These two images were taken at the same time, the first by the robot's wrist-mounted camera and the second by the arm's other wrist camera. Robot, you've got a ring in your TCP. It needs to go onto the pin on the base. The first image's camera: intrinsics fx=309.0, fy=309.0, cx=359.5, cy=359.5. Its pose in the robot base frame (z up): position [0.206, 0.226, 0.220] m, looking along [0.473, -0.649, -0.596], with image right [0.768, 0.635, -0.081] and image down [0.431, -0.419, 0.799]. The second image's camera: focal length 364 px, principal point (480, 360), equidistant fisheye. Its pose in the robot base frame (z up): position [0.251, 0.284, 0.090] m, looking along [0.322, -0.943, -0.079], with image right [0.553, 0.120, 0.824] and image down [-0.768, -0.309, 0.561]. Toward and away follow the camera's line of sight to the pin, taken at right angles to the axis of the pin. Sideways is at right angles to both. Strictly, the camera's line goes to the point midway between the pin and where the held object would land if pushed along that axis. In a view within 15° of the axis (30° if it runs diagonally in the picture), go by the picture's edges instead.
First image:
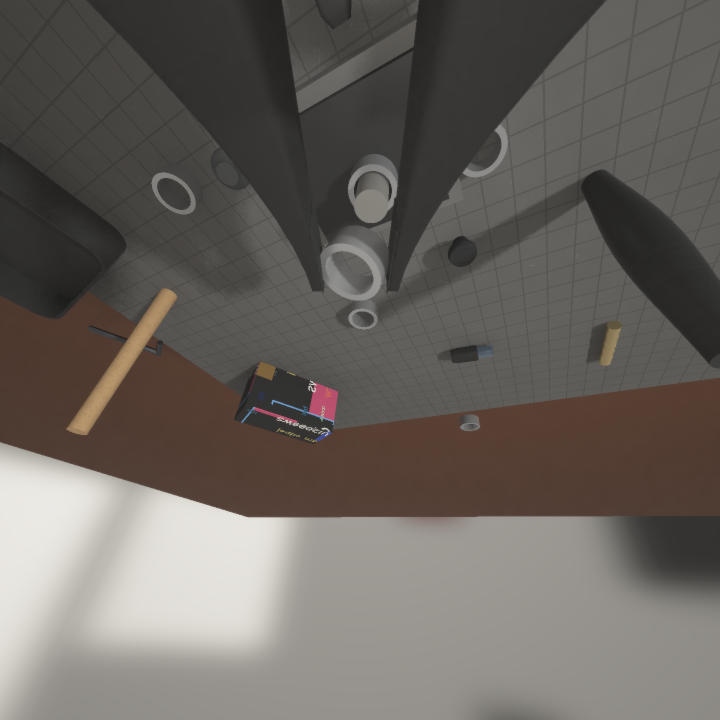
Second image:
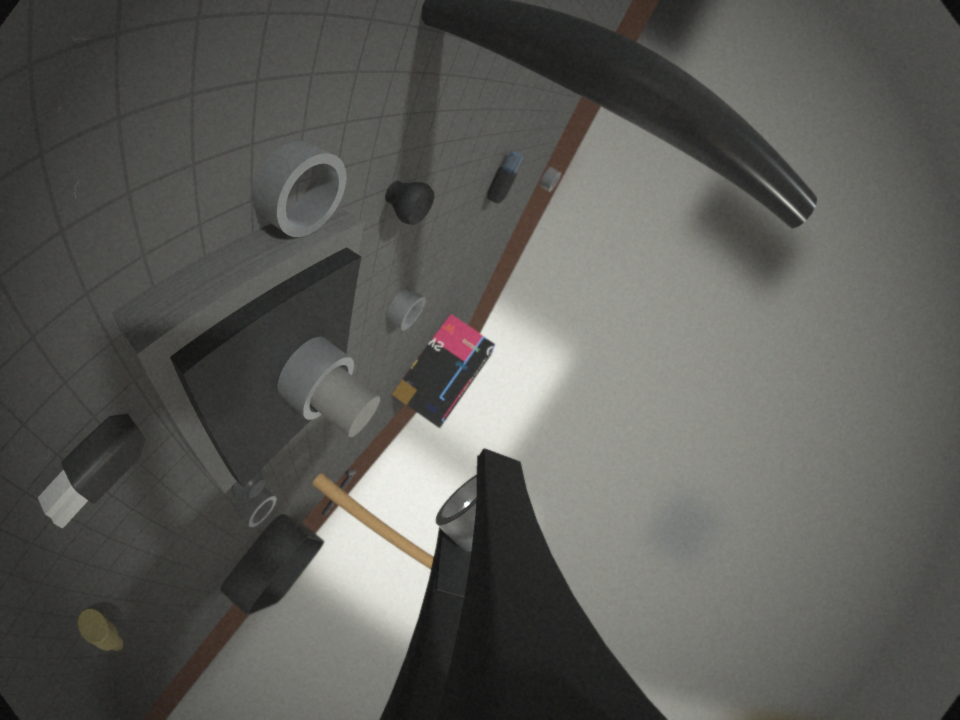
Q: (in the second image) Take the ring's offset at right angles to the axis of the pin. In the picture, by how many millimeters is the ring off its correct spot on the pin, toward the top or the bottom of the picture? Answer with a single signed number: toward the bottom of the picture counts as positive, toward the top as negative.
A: +2.0 mm
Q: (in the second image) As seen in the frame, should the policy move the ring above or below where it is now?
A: Above
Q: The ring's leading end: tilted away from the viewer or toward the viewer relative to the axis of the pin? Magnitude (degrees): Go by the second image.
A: 11° toward
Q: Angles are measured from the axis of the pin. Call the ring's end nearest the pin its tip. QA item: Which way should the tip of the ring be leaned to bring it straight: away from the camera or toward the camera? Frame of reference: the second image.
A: The tip should be leaned 11° away from the camera.
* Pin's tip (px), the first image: (371, 207)
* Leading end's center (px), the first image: (360, 255)
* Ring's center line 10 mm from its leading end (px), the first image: (352, 268)
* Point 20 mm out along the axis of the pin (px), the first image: (368, 227)
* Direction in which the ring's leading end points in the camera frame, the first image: [0.35, -0.75, 0.55]
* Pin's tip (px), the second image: (364, 417)
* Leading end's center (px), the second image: (464, 495)
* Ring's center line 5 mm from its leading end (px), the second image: (474, 505)
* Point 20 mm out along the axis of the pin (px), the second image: (409, 450)
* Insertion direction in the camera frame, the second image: [-0.82, -0.56, 0.08]
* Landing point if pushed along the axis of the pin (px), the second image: (361, 421)
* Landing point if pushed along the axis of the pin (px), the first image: (367, 205)
